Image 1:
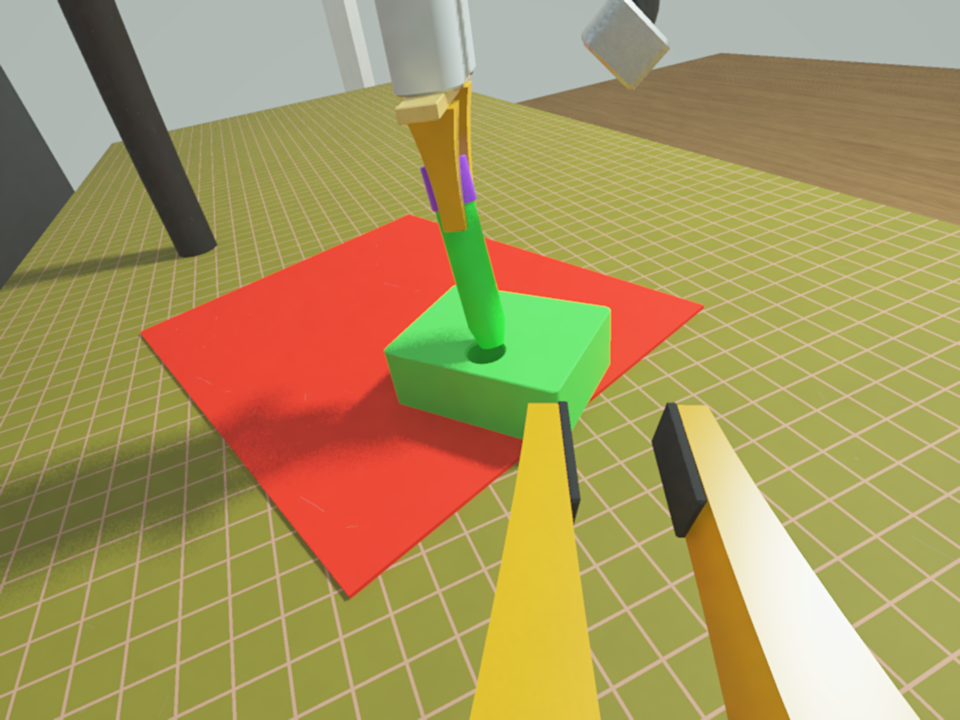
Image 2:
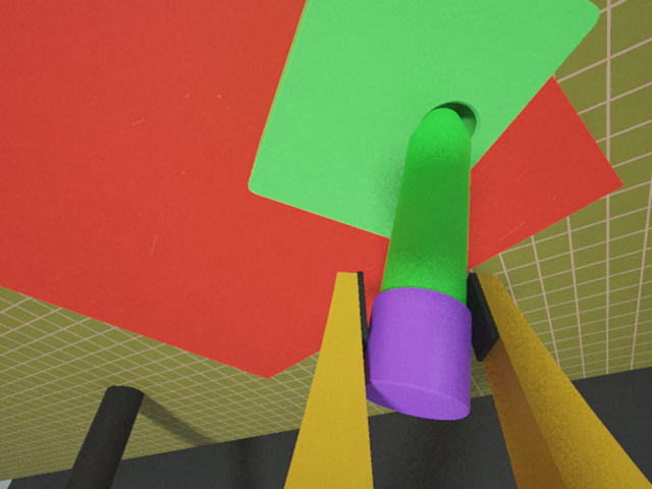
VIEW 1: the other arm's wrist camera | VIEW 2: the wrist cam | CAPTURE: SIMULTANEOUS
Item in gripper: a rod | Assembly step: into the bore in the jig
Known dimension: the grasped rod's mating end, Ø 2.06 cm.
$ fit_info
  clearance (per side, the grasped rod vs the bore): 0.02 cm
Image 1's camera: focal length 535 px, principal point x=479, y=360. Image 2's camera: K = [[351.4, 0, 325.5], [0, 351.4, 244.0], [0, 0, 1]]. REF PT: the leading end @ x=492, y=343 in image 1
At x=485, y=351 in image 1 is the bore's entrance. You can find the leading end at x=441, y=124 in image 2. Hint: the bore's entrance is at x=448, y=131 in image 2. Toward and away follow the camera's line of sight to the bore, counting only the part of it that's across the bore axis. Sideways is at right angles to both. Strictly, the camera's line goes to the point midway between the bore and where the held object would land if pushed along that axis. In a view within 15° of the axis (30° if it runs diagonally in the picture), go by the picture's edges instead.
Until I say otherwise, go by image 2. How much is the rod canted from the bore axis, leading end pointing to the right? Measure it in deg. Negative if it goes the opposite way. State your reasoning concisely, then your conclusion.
Leading end at x=441, y=124
50 mm back along its center line: x=429, y=230
If it were straight, that would be at x=482, y=215
The difference has a component of 55.0 px to the left
At about 3.87 px/mm, that's 55.0 / 3.87 = 14.2 mm
Its back end leans asin(14.2 / 50) = 16° that way, so its leading end points to the right
=> +16

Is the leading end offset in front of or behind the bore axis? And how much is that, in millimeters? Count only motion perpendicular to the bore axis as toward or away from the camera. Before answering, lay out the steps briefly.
Image 2: leading end at x=441, y=124, bore at x=448, y=131
Image 1: leading end at x=492, y=343, bore at x=485, y=351
Let g be the gap along the axis, d the offset away from image 2's camera, and s the offset to the right in image 2
s ≈ -1.2 mm
In image 2 it looks -3.4 mm out along the axis: 0.54 g + 0.84 d + 0.01 s = -3.4
In image 1 it looks 3.5 mm out along the axis: 0.82 g - 0.22 d - 0.52 s = 3.5
Solving: g = 2.1 mm, d = -5.4 mm
=> 5.4 mm in front
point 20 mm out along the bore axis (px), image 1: x=480, y=320
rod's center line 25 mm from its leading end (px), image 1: x=480, y=300
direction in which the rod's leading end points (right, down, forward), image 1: [0.26, 0.90, 0.34]
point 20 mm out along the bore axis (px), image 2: x=462, y=161
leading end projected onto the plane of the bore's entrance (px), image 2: x=440, y=122
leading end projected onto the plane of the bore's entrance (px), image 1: x=492, y=346

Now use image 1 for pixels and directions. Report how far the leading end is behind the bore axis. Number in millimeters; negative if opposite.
+3.2

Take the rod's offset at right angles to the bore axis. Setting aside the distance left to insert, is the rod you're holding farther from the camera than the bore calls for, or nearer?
Farther

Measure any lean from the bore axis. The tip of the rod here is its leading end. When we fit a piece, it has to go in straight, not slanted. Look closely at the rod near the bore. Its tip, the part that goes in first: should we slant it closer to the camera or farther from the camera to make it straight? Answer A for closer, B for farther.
B

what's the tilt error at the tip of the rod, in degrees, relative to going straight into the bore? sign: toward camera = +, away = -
+15°

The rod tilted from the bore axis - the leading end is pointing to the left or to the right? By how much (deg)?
6° right

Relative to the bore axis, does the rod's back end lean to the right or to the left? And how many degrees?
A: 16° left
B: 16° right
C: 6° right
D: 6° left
D
